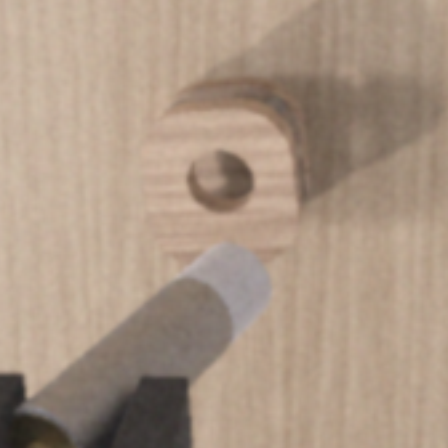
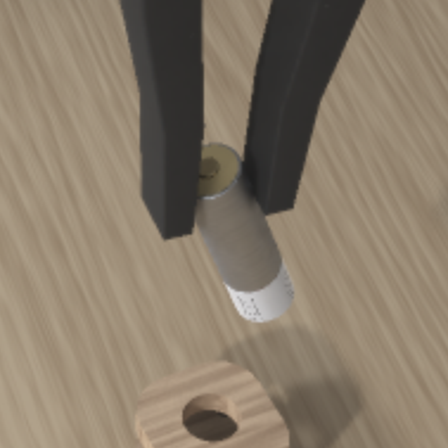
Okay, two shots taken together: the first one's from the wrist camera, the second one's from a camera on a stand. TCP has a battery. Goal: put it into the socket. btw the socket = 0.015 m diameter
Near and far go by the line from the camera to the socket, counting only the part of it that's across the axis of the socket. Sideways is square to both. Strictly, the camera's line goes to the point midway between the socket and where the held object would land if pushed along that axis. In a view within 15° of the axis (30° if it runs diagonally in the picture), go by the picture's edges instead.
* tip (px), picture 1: [236, 279]
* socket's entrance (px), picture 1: [220, 182]
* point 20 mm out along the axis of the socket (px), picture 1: [200, 223]
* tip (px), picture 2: [264, 296]
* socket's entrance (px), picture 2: [211, 417]
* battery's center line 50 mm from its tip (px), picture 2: [208, 170]
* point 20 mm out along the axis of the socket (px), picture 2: [216, 368]
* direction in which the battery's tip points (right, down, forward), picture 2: [0.29, 0.45, 0.84]
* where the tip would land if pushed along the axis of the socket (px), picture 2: [252, 403]
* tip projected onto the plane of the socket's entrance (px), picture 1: [272, 181]
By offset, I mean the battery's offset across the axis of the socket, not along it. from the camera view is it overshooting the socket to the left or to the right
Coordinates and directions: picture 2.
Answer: to the right
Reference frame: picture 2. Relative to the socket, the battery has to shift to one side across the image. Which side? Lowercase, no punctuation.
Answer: left
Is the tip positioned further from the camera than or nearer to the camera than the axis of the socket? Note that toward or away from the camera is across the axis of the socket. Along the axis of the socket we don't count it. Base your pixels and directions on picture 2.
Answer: further
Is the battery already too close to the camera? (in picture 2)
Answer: No
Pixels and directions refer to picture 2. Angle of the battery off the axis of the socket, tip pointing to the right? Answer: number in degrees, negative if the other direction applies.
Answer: 17
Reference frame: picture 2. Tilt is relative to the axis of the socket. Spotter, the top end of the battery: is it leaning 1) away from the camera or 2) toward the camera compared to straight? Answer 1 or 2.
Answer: 2
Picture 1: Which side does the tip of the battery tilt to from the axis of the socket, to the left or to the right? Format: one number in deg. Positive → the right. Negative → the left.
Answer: 18
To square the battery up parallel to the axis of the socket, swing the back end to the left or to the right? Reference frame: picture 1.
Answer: right
